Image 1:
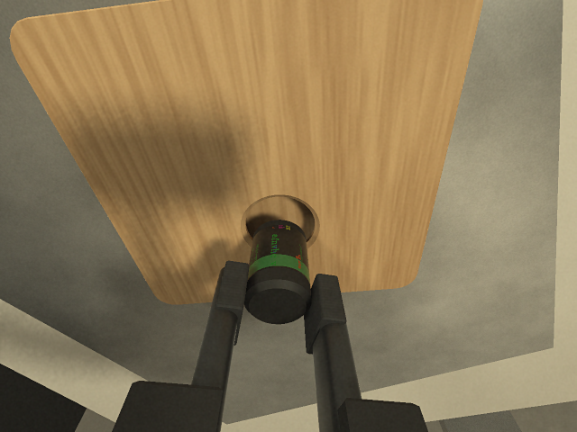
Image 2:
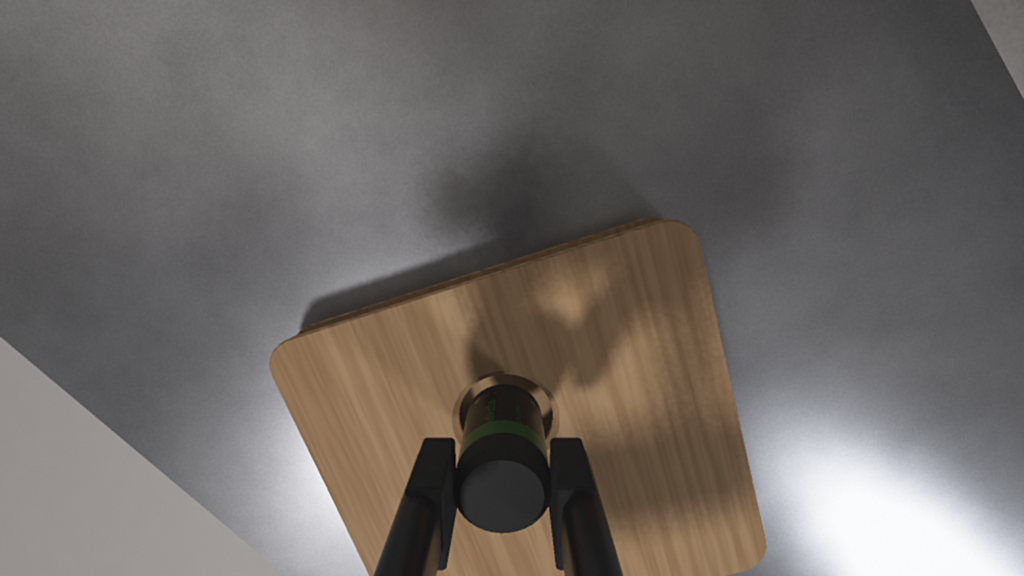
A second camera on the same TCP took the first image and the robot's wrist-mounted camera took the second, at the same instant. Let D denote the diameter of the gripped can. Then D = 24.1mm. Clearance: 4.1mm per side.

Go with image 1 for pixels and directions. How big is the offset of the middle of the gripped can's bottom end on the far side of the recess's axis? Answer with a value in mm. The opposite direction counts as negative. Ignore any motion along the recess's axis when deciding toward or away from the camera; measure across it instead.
3.6
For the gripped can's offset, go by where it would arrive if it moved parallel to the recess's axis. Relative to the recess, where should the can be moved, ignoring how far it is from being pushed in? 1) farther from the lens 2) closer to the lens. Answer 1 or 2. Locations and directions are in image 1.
2
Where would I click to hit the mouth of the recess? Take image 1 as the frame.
(280, 228)
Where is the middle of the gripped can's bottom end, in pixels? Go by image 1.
(279, 238)
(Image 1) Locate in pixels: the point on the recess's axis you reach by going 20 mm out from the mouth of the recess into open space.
(279, 259)
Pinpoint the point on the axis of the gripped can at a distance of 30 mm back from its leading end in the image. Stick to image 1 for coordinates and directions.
(278, 290)
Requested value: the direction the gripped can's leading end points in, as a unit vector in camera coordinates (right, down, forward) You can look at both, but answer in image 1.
[-0.01, -0.58, 0.82]
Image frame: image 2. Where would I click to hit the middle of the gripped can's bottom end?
(504, 415)
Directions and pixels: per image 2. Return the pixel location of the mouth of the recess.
(505, 420)
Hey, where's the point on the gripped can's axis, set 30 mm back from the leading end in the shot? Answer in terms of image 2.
(502, 476)
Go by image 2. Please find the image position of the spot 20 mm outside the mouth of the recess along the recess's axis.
(504, 458)
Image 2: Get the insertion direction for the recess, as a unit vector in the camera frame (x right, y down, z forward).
[0.00, -0.22, 0.98]
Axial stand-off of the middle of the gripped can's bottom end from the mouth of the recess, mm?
2.6 mm
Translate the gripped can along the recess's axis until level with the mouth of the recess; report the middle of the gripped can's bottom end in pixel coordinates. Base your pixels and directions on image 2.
(504, 411)
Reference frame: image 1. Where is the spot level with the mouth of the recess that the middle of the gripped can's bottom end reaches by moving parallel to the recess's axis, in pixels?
(279, 234)
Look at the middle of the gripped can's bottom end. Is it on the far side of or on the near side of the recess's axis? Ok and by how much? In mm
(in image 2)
Near side, 3.6 mm
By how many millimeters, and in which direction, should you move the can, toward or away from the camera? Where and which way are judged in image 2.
3.6 mm away from the camera
